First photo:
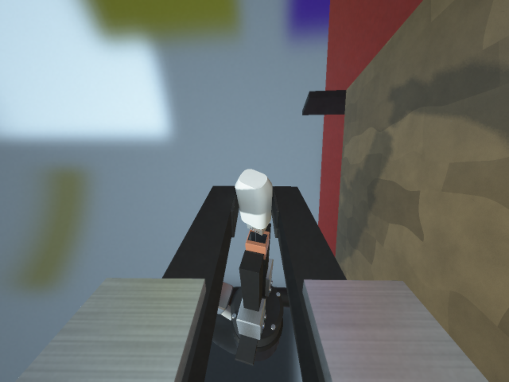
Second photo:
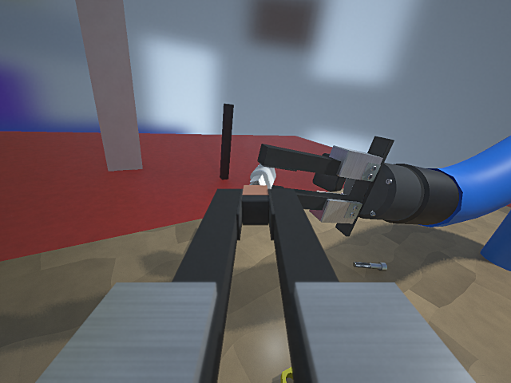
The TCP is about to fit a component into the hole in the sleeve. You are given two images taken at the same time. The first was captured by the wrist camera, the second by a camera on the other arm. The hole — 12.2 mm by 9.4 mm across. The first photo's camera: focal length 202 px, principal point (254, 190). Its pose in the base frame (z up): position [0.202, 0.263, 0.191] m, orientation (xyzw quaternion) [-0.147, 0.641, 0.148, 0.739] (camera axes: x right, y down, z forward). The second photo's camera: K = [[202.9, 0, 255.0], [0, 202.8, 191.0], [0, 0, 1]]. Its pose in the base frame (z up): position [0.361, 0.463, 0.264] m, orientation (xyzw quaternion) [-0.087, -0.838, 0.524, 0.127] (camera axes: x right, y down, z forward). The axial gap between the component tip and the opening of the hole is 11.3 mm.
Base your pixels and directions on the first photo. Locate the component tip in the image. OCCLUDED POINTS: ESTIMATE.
(257, 228)

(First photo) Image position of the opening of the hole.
(257, 237)

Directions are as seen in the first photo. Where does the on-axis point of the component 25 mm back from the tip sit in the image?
(255, 209)

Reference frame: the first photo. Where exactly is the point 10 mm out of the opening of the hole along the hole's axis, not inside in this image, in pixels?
(257, 228)

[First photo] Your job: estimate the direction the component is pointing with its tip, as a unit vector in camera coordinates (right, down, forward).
[0.05, 0.60, 0.80]

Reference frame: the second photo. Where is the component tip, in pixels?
(256, 189)

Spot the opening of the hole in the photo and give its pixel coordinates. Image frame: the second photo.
(255, 195)

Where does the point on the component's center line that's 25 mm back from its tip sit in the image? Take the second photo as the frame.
(262, 178)

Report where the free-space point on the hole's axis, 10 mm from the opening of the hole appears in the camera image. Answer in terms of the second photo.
(255, 190)

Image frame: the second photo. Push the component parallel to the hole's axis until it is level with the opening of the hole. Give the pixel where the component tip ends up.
(256, 195)

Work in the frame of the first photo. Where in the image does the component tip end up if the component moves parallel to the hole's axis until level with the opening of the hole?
(257, 237)

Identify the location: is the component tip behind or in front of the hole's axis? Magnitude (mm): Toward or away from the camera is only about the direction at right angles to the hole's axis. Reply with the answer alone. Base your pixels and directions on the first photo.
In front, 0.5 mm

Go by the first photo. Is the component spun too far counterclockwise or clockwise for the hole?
Clockwise

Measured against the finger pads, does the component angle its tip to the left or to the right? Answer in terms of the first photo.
Right

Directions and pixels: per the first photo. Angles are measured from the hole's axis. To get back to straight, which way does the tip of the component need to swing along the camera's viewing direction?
Toward the camera

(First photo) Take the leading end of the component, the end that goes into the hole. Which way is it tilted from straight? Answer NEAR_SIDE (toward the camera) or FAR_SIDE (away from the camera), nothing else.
FAR_SIDE
